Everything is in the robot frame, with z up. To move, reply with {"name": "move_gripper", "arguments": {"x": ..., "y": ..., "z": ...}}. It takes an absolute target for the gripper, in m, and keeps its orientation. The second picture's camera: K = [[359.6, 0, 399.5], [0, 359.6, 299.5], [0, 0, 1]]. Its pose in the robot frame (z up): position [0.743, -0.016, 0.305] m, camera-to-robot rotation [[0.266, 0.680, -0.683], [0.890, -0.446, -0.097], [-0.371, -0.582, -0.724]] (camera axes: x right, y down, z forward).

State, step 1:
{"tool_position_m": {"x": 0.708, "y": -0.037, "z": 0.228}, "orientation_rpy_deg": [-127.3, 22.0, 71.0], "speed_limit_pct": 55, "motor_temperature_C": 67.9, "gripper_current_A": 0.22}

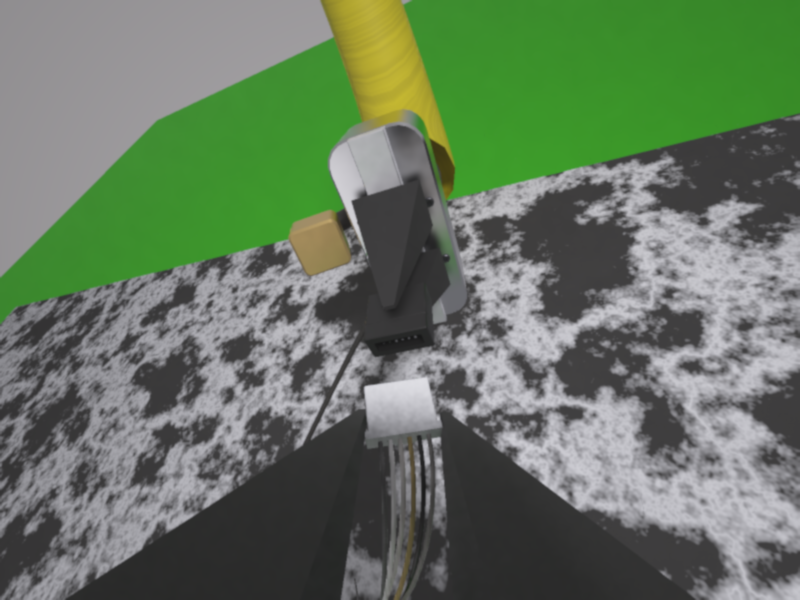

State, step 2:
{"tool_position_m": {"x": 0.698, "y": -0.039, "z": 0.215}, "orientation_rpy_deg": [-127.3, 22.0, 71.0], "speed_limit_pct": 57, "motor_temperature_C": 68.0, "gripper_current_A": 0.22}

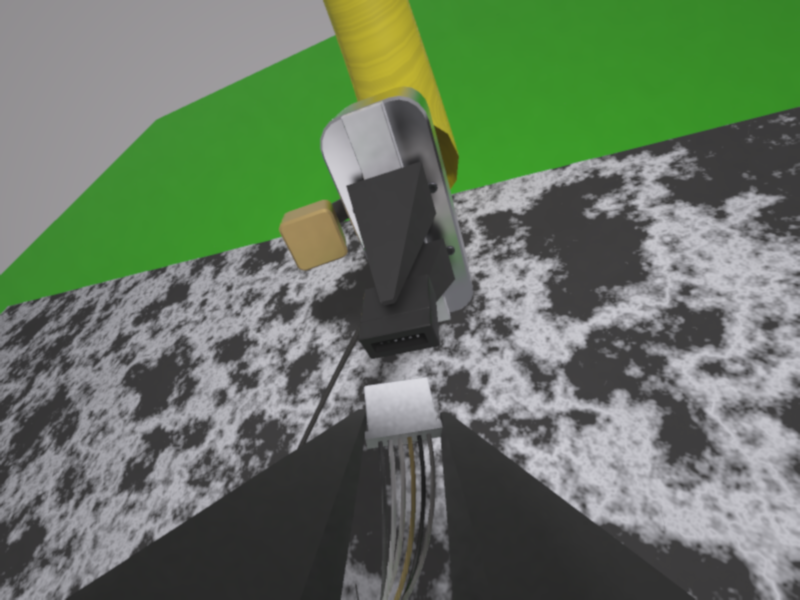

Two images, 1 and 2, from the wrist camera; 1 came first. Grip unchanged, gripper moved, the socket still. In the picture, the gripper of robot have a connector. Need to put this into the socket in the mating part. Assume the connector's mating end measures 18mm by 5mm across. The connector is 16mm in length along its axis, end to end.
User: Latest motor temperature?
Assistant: 68.0 C

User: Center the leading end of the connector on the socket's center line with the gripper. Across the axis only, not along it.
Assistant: {"name": "move_gripper", "arguments": {"x": 0.698, "y": -0.039, "z": 0.213}}
